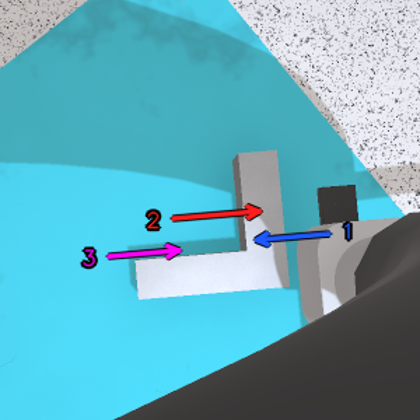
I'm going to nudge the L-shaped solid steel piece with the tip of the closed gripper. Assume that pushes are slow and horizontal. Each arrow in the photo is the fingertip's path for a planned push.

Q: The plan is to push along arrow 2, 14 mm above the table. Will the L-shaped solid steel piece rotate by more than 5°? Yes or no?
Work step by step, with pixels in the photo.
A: The push goes from (173, 218) to (259, 211).
In the photo, it goes mostly right.
The center of mass is at (229, 244).
The push's line passes above the center of mass.
Pushing right, above the center of mass, turns it clockwise.
Answer: Yes
